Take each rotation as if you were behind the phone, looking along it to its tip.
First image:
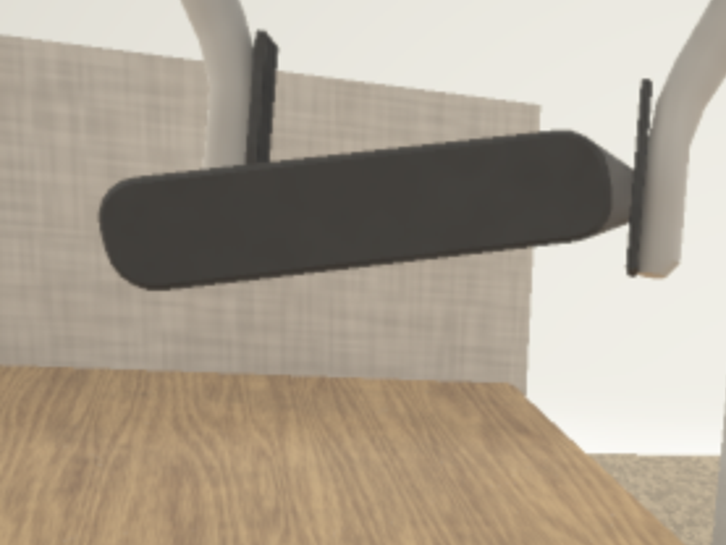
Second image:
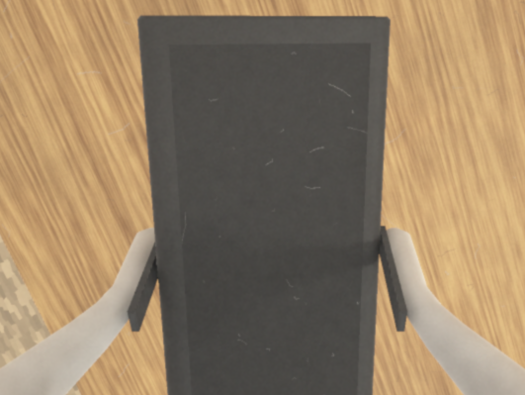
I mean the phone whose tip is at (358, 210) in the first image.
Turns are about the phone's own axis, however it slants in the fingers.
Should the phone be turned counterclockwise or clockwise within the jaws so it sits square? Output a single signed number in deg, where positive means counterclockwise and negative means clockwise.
12.8
